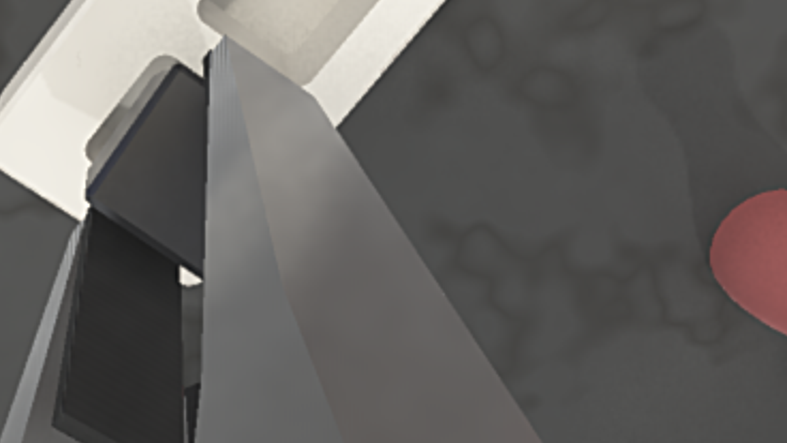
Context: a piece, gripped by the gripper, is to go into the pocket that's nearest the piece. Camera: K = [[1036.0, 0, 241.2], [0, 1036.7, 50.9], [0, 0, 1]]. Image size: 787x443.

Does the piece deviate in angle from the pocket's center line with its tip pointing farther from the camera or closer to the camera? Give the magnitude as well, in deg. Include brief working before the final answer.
Tip at [170, 157]
30 mm back along its center line: [192, 171]
If it were straight, that would be at [170, 280]
The difference has a component of 98.1 px closer to the camera
At about 8.87 px/mm, that's 98.1 / 8.87 = 11.1 mm
Its tail end leans asin(11.1 / 30) = 22° that way, so its tip points farther from the camera
Answer: farther, 22°
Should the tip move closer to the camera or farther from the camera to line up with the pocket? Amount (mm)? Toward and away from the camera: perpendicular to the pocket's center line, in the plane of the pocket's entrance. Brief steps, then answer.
Tip at [170, 157], pocket at [175, 140]
Gap along the axis ≈ 6.8 mm
Pushed straight in, it lands at [170, 136]
Its miss has a component of 4.0 px closer to the camera
Scale that way ≈ 6.82 px/mm
Offset = 4.0 / 6.82 = 0.6 mm
Answer: farther, 0.6 mm
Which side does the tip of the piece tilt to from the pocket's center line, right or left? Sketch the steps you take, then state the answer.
Tip at [170, 157]
30 mm back along its center line: [192, 171]
If it were straight, that would be at [170, 280]
The difference has a component of 22.2 px right
At about 9.94 px/mm, that's 22.2 / 9.94 = 2.2 mm
Its tail end leans asin(2.2 / 30) = 4° that way, so its tip points left
Answer: left
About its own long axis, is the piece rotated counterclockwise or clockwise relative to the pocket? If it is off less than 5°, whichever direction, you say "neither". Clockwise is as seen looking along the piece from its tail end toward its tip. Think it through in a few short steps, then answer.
Across its tip, its midline runs from [139, 203] to [201, 111]
Matched to the pocket, that would run from [137, 202] to [202, 112]
So it's rolled about 1° counterclockwise
Answer: neither
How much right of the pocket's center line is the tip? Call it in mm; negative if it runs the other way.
-0.7
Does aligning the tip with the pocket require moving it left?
no
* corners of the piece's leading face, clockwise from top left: [156, 80], [246, 142], [184, 234], [93, 172]
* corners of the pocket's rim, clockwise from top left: [161, 47], [273, 127], [188, 227], [77, 153]
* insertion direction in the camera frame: [-0.06, -0.32, 0.95]
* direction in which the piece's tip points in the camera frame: [-0.14, 0.05, 0.99]
